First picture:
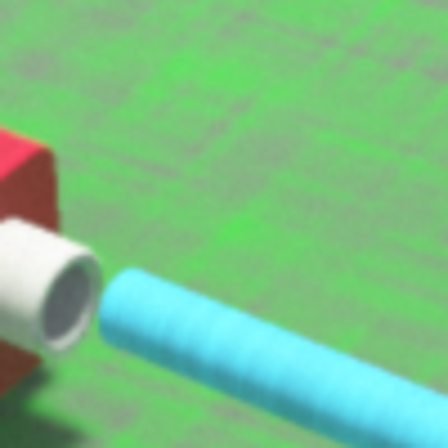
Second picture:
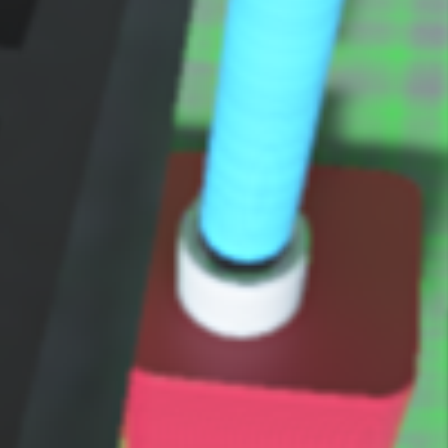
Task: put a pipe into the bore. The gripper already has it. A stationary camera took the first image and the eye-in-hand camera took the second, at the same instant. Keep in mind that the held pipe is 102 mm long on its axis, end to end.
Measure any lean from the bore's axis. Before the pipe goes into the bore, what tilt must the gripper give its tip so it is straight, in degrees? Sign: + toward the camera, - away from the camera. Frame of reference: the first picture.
+3°

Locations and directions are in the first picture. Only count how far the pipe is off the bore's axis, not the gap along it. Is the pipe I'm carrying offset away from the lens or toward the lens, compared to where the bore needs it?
It's offset toward the lens.

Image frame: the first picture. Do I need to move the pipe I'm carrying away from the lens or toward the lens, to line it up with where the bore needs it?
I need to move it away from the lens.

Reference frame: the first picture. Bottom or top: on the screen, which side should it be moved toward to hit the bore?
bottom
